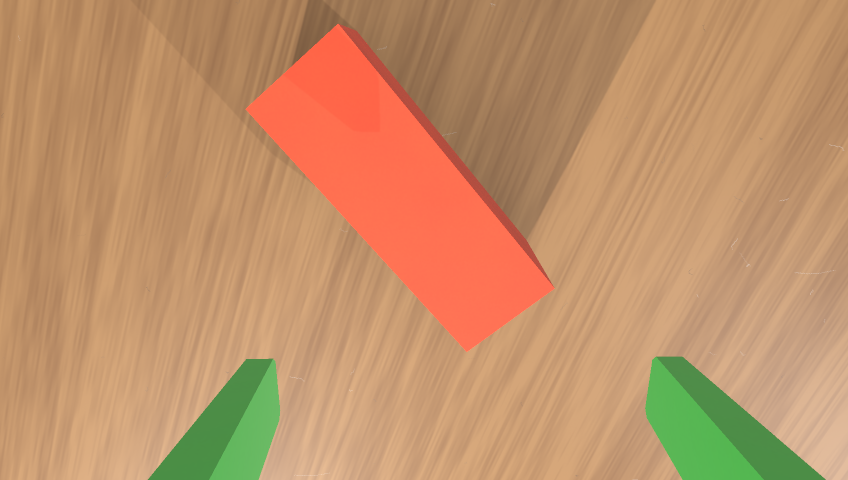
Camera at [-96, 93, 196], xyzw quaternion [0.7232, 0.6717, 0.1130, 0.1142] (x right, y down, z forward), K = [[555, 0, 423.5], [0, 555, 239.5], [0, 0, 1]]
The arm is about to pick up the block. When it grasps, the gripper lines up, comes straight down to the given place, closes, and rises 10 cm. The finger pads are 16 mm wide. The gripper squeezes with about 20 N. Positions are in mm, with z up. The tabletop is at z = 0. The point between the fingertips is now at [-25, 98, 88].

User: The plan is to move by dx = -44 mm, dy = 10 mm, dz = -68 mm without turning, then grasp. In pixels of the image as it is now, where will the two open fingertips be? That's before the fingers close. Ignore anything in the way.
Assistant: [341, 141] and [604, 141]

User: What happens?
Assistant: A finger hits the block on the way in.

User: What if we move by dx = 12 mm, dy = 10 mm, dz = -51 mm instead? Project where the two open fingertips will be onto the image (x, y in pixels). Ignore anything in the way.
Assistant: [352, 326] and [613, 324]

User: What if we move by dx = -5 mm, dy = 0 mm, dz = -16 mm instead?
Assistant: [290, 332] and [624, 331]

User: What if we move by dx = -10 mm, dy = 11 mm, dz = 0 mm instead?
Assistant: [319, 343] and [699, 341]
